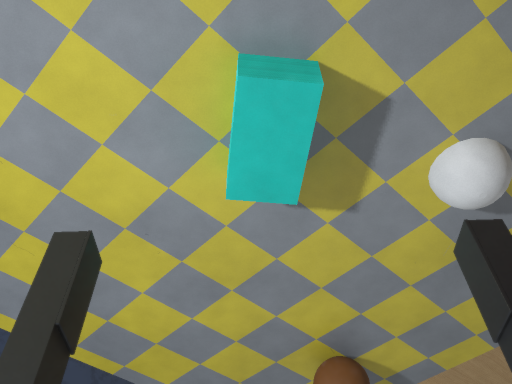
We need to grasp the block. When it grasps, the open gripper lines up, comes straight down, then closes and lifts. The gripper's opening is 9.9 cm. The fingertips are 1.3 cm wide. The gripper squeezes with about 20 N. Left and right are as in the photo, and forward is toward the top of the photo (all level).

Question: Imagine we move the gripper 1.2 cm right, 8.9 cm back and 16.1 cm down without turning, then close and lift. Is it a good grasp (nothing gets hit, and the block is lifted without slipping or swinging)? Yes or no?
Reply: Yes

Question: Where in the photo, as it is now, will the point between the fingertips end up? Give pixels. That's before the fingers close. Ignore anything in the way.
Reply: (279, 159)

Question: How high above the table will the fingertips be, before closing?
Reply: 2.3 cm

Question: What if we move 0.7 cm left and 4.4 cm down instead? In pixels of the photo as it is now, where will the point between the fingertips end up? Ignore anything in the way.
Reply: (251, 149)

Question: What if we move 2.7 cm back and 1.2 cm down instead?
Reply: (273, 272)

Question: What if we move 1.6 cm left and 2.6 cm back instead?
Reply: (224, 301)

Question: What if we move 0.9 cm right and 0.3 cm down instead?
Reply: (310, 231)
